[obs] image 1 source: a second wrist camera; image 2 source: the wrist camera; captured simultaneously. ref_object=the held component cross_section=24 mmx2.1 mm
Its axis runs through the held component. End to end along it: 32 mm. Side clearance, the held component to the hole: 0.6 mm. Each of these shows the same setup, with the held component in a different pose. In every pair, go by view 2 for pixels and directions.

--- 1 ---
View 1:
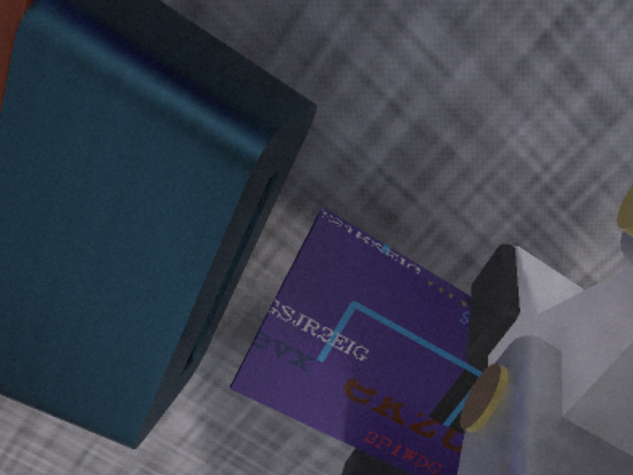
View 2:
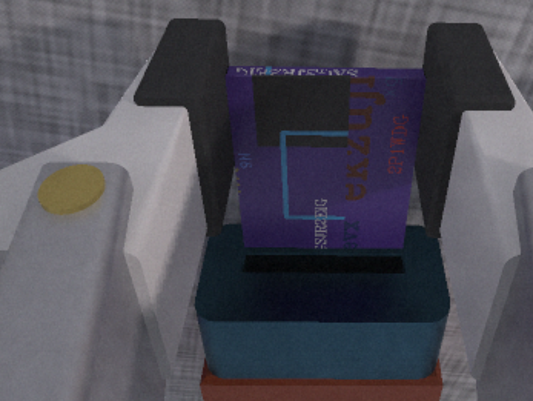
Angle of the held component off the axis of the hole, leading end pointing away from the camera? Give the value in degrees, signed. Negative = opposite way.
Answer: 0
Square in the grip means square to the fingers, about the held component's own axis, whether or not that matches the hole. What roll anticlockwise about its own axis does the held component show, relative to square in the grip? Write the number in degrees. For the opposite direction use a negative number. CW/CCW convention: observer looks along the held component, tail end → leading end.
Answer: 0
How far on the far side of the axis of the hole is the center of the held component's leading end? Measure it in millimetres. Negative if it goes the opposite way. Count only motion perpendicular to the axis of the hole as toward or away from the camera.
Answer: 0.0
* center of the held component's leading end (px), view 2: (323, 243)
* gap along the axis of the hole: 4.8 mm

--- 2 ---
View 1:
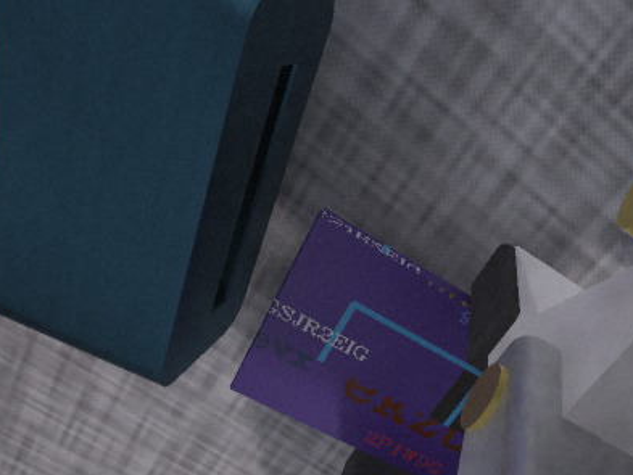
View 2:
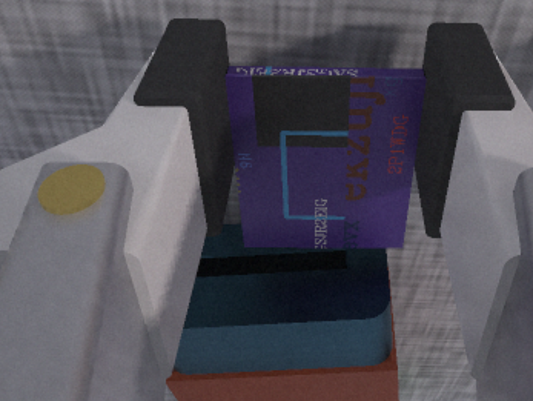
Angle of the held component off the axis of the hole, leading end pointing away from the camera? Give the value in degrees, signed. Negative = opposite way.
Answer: -4
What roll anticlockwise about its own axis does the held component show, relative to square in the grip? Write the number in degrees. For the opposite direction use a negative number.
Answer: 0
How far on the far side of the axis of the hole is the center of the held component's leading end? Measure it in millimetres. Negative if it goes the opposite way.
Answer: -2.6
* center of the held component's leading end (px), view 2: (323, 243)
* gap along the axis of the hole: 5.0 mm

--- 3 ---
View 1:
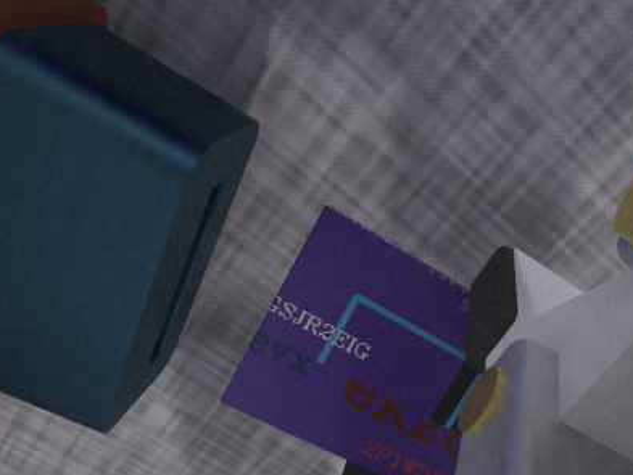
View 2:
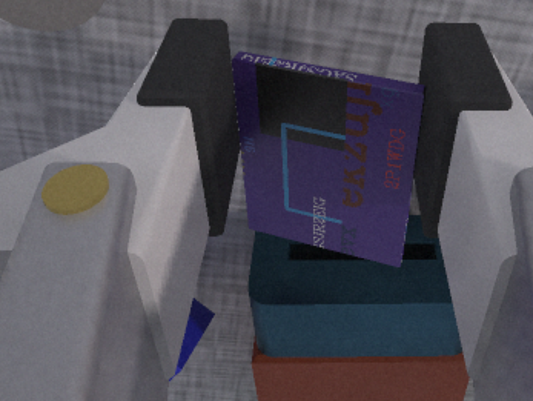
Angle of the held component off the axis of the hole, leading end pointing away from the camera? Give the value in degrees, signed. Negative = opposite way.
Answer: -1
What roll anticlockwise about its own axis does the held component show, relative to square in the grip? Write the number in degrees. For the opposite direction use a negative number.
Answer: -17
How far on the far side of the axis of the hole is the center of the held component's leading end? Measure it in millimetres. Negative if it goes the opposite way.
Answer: -6.2
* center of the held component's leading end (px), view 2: (324, 243)
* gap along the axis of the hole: 10.0 mm

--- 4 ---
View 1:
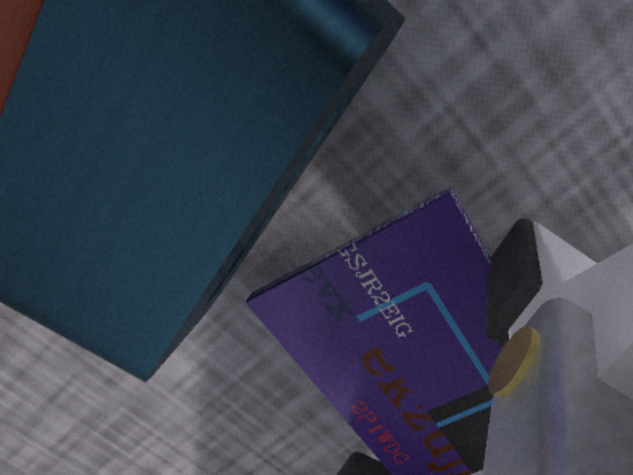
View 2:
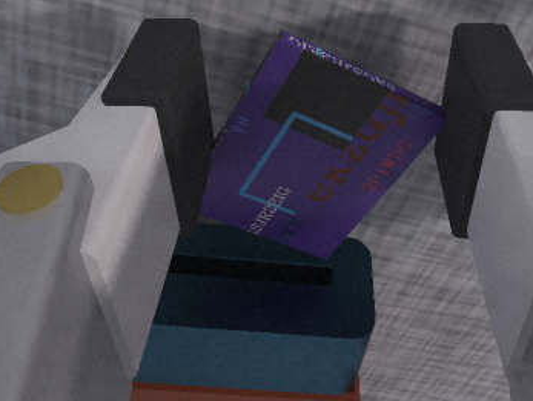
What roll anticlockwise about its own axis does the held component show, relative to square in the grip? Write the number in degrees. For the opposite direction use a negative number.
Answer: 0
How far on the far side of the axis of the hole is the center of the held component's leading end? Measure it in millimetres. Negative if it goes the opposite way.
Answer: 1.9
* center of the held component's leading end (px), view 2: (255, 229)
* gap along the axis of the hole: 7.0 mm

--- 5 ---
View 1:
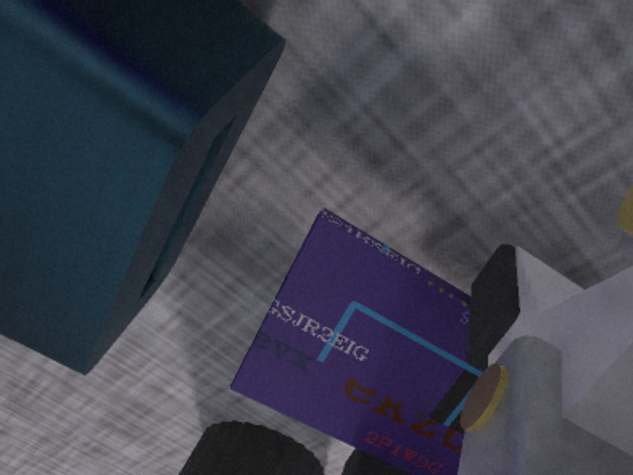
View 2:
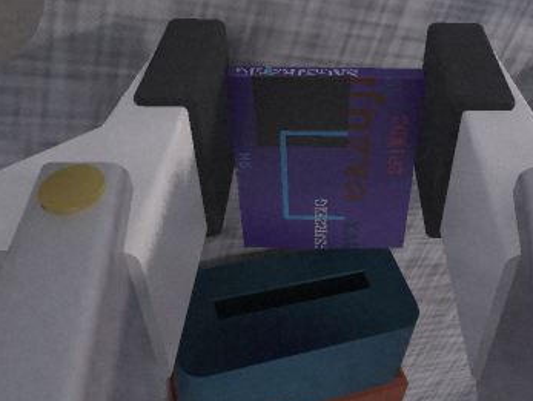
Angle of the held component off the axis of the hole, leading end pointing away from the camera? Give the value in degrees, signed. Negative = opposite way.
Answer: 3
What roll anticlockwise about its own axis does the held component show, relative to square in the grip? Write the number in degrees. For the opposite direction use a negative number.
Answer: 0
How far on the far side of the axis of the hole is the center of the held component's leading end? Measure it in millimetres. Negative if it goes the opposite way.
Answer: 1.7
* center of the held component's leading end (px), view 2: (323, 243)
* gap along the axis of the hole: 10.7 mm

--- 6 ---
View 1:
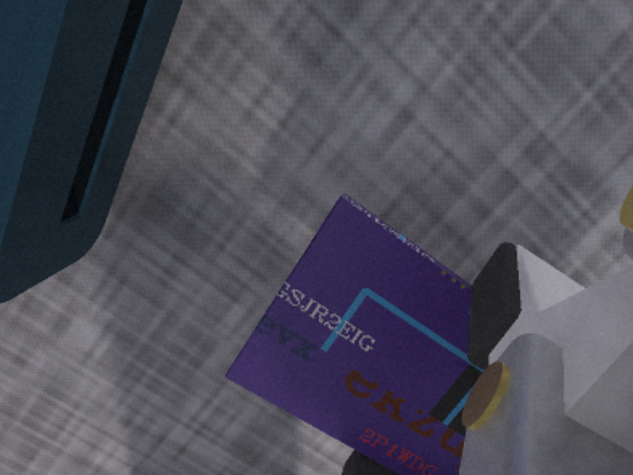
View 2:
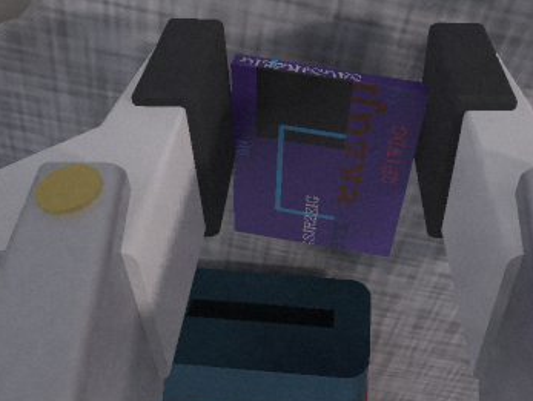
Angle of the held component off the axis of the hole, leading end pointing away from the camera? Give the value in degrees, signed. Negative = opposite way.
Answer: 2
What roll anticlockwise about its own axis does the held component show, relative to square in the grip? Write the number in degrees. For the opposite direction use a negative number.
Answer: -8
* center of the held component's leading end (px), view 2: (312, 239)
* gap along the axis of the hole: 19.0 mm
